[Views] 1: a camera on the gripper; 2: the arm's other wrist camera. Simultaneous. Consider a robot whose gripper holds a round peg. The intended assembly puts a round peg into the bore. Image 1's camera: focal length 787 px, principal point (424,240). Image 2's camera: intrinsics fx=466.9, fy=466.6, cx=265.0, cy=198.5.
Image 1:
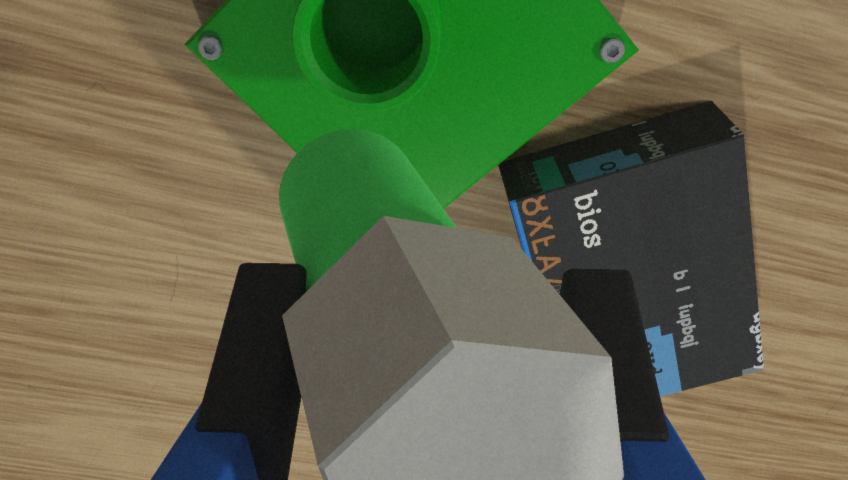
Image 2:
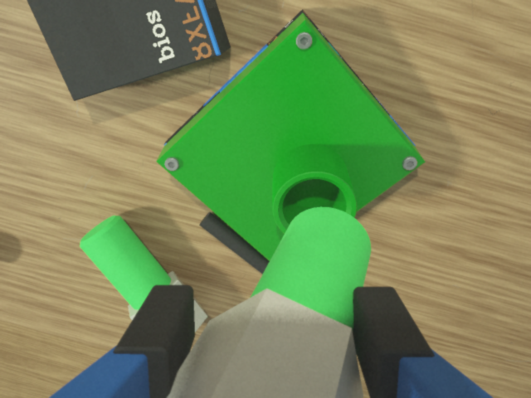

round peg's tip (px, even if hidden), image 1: (346,190)
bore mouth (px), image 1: (365,41)
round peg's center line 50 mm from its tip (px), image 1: (418,338)
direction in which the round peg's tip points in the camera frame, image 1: [-0.28, -0.45, 0.85]
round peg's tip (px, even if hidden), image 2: (328,241)
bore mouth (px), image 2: (314,209)
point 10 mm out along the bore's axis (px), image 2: (316,222)
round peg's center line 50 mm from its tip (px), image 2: (282,364)
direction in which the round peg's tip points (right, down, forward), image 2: [0.32, -0.45, 0.83]
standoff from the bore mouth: 0.048 m
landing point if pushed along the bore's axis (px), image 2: (316,172)
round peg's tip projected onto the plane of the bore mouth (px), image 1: (367,112)

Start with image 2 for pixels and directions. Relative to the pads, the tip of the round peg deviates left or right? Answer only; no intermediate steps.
right

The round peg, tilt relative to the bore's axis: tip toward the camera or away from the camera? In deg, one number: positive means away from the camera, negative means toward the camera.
+4

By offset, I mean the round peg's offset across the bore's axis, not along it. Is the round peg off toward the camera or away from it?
toward

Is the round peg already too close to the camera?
Yes

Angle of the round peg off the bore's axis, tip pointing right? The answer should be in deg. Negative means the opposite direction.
+17
